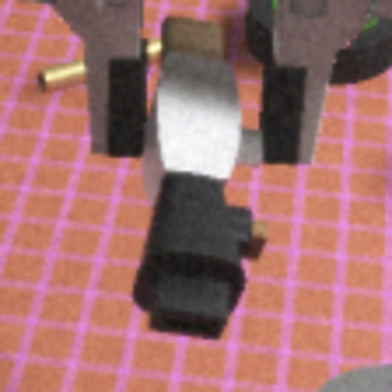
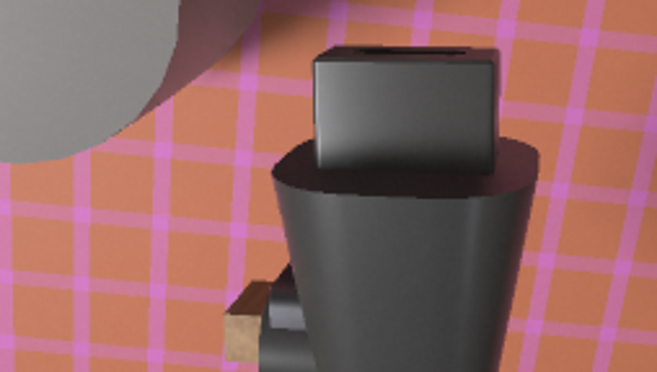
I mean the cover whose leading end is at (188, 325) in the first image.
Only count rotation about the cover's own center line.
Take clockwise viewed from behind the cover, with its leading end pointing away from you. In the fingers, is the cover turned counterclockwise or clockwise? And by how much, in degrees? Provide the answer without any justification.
11° counterclockwise
